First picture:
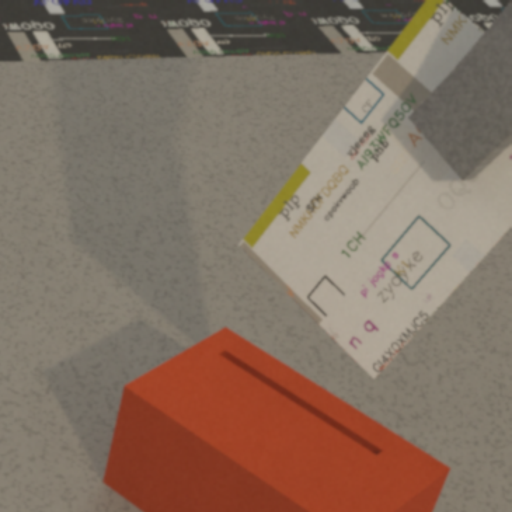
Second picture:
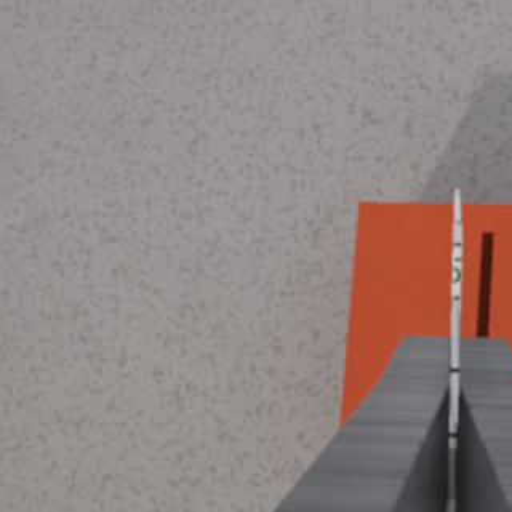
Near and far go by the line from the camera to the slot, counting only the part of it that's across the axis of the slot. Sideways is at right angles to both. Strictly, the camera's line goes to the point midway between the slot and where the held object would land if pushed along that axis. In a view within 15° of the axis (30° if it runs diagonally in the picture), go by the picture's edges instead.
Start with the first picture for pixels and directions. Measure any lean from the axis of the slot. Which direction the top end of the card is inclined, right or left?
It is inclined to the right.
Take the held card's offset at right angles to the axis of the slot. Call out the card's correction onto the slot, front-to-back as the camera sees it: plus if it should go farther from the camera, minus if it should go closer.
-3 mm
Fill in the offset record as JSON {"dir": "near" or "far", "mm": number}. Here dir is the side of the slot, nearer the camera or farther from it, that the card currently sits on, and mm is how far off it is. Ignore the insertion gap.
{"dir": "far", "mm": 3}
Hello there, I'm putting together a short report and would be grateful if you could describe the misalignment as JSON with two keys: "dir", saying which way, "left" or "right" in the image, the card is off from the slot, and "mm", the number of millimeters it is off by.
{"dir": "left", "mm": 6}
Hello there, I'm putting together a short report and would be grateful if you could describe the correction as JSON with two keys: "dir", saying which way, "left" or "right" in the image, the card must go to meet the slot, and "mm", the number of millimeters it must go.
{"dir": "right", "mm": 6}
